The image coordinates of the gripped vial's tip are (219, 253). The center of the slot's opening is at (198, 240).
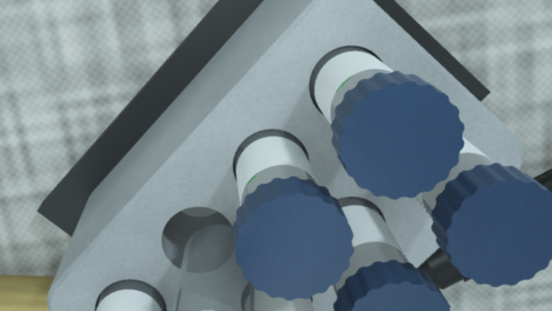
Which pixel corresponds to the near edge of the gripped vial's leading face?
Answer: (219, 225)
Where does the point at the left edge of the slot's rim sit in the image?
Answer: (161, 241)
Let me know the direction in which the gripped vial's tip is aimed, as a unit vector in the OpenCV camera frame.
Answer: [0.06, -0.28, 0.96]
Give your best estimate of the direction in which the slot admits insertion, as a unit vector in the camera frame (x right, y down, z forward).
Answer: [-0.01, -0.27, 0.96]
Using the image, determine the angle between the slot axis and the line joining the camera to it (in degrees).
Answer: 29
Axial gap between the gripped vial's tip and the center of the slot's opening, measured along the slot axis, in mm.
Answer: 2.4 mm
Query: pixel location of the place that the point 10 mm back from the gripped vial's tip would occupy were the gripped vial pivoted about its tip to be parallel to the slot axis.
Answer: (220, 278)
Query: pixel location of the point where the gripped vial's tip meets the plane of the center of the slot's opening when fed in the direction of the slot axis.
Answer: (219, 247)
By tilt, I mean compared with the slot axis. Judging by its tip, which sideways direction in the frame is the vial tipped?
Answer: Right
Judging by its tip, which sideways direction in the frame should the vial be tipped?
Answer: Left
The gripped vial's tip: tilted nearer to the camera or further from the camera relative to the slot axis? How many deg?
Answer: 1 deg nearer
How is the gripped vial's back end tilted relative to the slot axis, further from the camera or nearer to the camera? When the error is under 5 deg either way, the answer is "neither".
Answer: neither
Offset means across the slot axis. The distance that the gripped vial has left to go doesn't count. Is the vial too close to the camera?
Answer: No.
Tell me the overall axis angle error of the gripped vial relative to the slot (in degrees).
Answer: 4
